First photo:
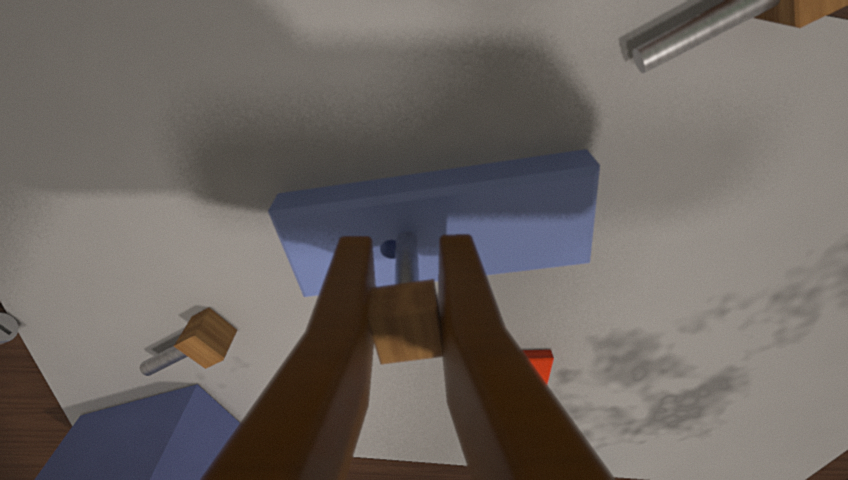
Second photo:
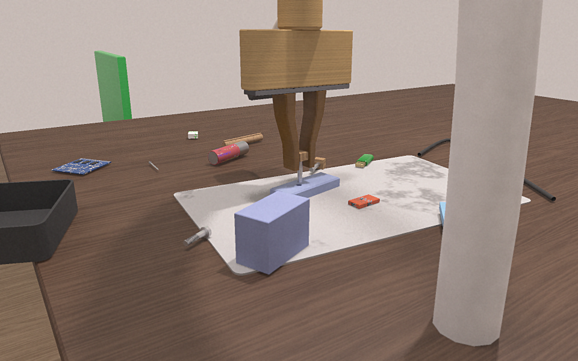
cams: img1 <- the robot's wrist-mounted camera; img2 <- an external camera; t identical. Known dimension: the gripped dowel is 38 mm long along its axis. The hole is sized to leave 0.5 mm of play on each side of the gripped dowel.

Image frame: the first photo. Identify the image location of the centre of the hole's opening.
(391, 249)
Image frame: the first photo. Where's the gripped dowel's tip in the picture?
(406, 240)
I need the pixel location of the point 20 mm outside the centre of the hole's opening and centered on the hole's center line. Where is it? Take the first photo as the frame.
(388, 296)
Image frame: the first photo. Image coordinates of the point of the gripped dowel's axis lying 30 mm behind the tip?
(407, 313)
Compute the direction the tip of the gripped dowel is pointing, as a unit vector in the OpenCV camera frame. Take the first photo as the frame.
[-0.02, -0.55, 0.83]
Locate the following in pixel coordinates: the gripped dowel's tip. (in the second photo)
(299, 181)
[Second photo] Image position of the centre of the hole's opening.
(299, 185)
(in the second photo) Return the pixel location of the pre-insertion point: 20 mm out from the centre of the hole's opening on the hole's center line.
(299, 169)
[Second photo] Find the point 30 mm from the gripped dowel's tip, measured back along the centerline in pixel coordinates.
(300, 157)
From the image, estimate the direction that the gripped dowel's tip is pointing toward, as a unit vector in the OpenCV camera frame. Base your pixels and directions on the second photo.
[0.00, 0.96, 0.29]
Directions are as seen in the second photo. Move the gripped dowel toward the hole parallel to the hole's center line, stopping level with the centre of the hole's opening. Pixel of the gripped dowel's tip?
(299, 183)
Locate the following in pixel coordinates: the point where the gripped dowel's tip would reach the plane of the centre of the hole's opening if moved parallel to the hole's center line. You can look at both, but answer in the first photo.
(406, 236)
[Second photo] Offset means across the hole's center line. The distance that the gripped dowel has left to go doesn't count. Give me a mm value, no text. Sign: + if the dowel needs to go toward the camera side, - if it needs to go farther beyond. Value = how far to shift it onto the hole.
6.2
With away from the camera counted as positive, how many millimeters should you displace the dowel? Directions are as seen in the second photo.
-6.2 mm
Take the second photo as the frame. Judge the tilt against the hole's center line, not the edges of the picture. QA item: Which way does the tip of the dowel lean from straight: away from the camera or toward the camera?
The tip leans 2° toward the camera.
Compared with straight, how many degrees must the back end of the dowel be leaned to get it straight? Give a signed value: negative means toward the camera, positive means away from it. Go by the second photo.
-2°
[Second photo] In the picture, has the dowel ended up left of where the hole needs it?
No
